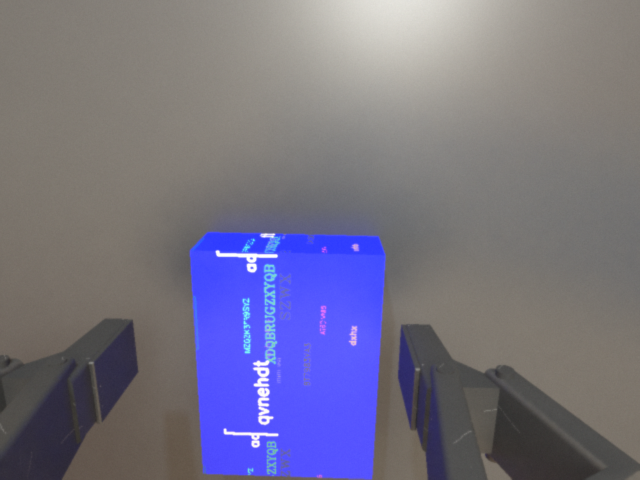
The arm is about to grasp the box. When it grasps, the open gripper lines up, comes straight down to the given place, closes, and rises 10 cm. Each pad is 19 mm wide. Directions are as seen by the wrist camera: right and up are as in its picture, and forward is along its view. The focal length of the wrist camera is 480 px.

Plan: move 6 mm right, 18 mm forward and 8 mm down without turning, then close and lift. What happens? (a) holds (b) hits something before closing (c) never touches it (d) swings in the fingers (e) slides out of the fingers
a

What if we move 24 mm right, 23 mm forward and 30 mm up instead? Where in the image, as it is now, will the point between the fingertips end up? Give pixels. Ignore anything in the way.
(337, 254)

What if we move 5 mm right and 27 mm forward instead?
(287, 332)
